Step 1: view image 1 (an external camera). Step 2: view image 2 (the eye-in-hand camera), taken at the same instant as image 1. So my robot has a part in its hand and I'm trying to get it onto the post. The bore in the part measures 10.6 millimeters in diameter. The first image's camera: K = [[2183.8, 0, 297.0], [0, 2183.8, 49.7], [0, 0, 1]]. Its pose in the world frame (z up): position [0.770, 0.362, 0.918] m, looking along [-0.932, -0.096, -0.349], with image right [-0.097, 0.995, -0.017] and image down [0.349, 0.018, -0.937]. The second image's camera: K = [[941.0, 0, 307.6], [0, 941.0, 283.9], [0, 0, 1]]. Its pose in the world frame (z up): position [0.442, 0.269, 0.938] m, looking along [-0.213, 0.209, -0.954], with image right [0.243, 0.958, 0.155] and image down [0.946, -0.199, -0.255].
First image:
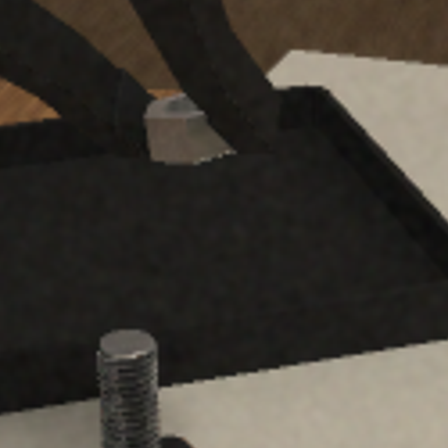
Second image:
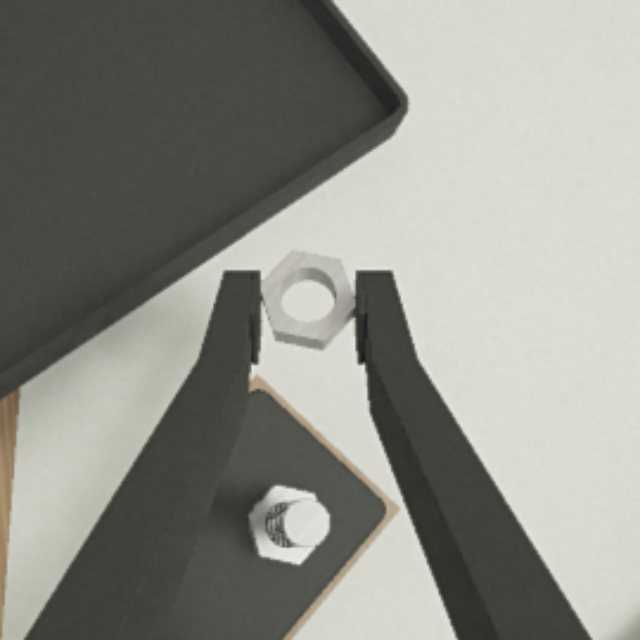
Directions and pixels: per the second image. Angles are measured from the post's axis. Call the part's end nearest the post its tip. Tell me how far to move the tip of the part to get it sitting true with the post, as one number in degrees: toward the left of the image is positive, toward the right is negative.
8.9°
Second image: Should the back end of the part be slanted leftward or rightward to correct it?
It should be slanted rightward.
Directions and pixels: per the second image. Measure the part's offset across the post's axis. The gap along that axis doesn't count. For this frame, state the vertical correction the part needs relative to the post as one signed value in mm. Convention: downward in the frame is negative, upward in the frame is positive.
-40.2 mm
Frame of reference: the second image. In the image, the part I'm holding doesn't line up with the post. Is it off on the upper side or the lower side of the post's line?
upper
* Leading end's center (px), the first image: (198,148)
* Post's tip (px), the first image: (126,342)
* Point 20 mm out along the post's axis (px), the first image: (120,234)
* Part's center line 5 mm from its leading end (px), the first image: (193,122)
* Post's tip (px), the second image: (306,522)
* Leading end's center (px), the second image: (307,306)
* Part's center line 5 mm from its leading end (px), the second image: (307,299)
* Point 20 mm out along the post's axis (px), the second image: (323,521)
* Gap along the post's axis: 18.8 mm
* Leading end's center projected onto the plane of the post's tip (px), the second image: (294,327)
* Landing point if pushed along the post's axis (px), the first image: (201,241)
